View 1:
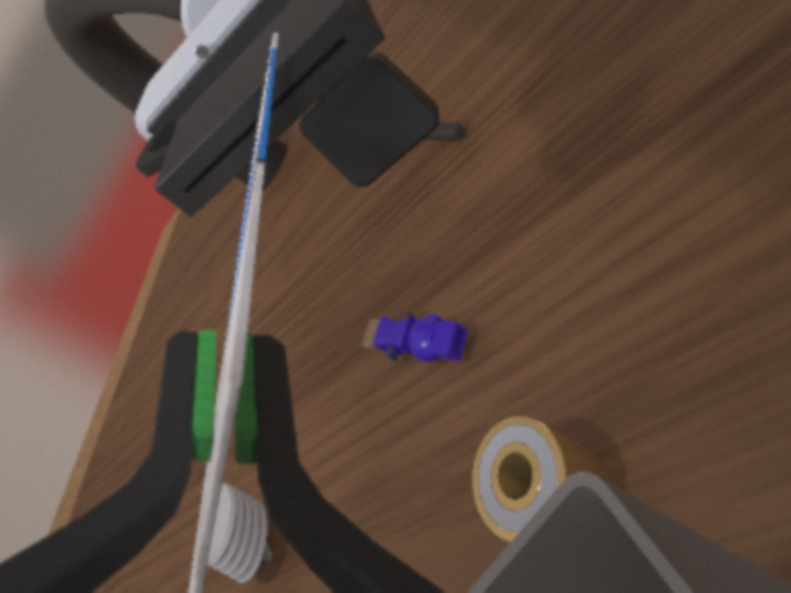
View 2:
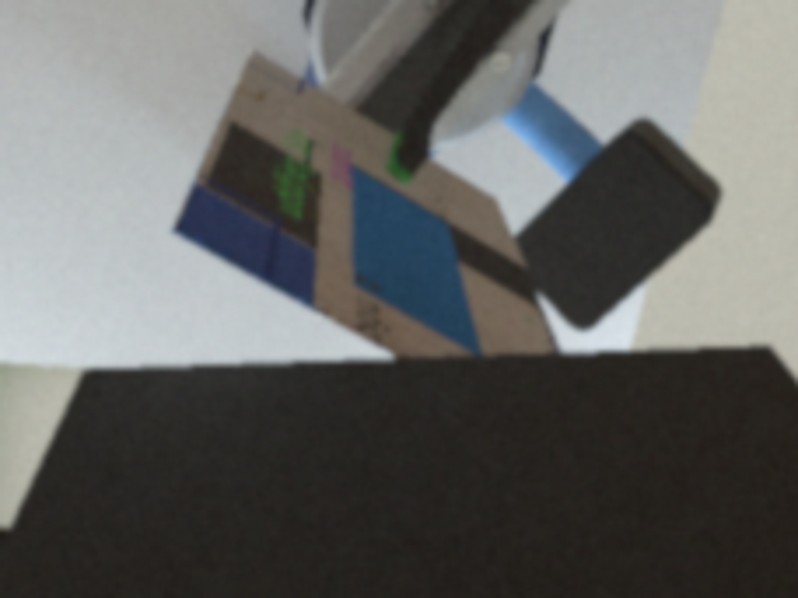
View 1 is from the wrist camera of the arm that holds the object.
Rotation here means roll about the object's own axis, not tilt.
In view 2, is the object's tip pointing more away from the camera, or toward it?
toward

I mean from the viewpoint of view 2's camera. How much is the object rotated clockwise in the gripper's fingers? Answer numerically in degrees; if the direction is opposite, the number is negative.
-6.4

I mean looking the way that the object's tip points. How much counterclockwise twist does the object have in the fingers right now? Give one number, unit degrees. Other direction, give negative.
-6.4
